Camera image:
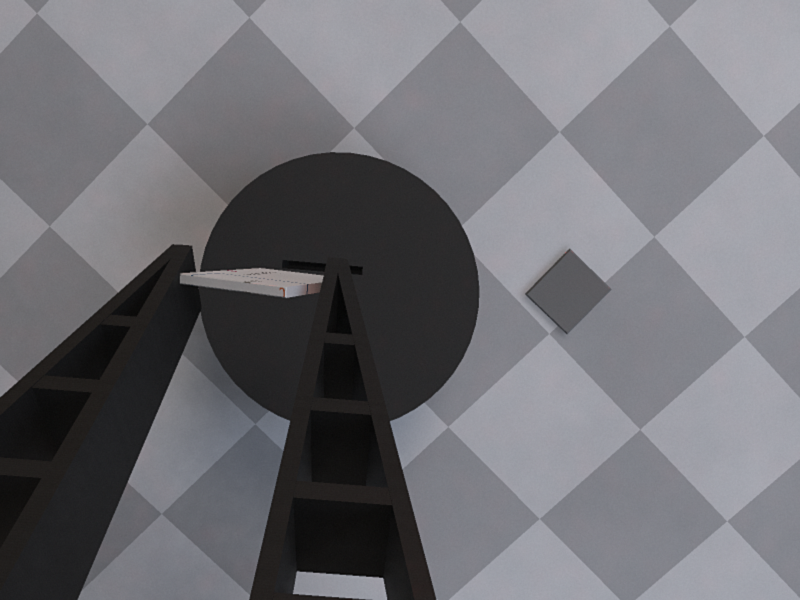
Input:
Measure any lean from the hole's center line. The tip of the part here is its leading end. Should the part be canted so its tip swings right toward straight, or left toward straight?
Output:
Left

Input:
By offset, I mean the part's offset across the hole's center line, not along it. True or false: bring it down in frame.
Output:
True

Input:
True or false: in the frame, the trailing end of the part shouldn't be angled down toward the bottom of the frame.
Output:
False
